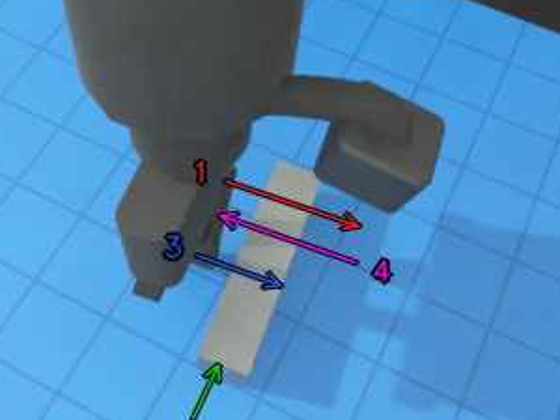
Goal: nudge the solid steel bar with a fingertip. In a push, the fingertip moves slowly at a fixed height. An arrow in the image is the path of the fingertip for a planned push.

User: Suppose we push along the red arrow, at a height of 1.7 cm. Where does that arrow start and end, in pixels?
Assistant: From [225, 181] to [358, 226]

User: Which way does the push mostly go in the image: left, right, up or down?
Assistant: right

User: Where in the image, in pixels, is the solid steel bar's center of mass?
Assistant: [262, 269]

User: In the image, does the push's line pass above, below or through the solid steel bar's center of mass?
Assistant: Above it

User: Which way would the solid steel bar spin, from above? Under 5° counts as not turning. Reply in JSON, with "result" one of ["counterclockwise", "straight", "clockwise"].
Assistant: {"result": "clockwise"}
